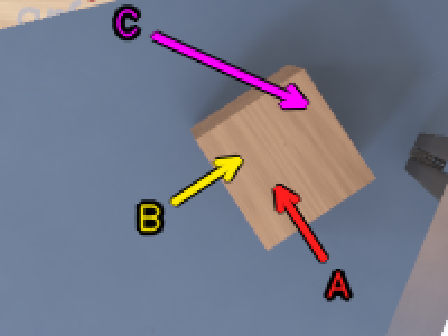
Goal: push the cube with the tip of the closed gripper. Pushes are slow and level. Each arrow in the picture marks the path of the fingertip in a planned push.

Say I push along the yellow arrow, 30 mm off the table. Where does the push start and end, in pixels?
From (174, 201) to (237, 160)

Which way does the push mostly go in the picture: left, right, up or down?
right

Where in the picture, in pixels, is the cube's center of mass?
(278, 152)

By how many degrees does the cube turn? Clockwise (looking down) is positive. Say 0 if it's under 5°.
14
